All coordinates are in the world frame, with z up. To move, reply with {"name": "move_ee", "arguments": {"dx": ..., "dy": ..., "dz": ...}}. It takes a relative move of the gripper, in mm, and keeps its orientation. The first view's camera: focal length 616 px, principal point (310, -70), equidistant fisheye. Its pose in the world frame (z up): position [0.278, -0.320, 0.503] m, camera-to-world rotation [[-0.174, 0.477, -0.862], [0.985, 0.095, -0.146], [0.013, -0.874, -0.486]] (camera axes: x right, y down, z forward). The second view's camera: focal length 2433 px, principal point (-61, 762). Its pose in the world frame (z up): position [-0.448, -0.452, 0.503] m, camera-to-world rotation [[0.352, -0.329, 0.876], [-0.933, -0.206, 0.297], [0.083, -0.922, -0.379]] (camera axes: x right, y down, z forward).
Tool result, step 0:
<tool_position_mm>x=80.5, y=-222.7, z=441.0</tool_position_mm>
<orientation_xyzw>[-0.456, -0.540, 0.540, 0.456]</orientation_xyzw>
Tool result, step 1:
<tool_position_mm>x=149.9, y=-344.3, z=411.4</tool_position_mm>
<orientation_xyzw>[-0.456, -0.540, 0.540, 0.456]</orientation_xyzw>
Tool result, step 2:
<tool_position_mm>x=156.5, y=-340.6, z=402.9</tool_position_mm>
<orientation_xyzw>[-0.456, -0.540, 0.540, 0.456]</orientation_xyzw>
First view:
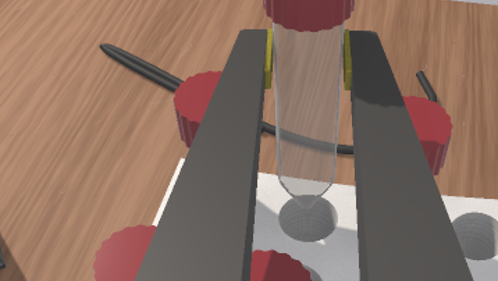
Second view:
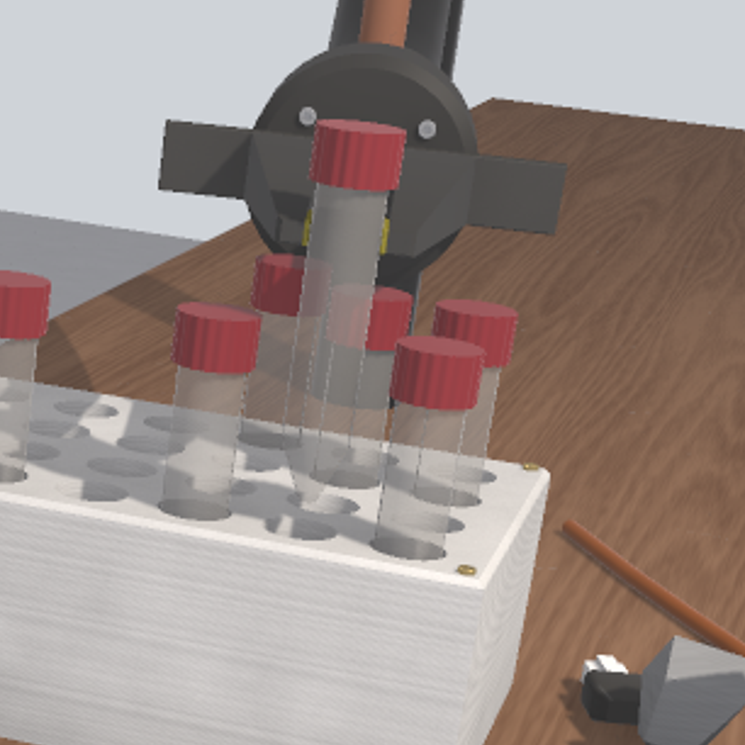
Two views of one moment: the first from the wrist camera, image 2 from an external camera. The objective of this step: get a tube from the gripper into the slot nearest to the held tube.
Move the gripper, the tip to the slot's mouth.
{"name": "move_ee", "arguments": {"dx": 0.3, "dy": 0.9, "dz": -7.8}}
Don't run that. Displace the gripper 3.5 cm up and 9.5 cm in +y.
{"name": "move_ee", "arguments": {"dx": 0.0, "dy": 95.0, "dz": 35.0}}
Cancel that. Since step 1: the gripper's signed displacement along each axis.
x=6.6, y=3.7, z=-8.5
